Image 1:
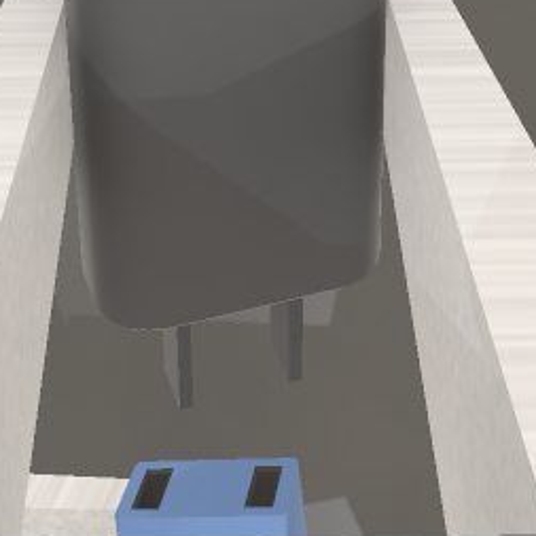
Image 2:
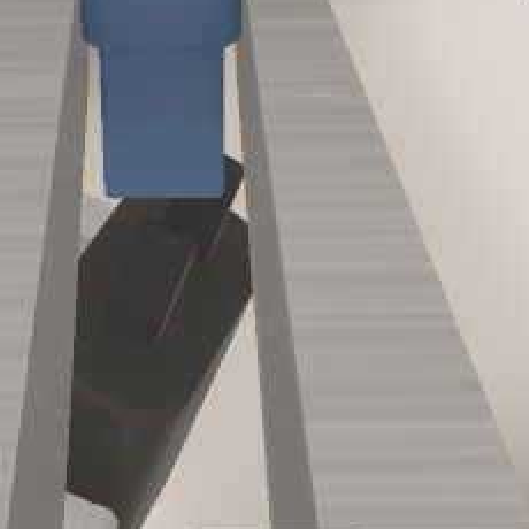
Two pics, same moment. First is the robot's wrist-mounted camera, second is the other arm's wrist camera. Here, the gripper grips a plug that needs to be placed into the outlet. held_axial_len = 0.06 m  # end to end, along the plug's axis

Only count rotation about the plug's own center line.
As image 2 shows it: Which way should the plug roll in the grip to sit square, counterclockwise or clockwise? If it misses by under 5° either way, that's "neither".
counterclockwise
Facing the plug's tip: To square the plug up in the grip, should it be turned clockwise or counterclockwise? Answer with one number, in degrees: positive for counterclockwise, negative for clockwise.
18
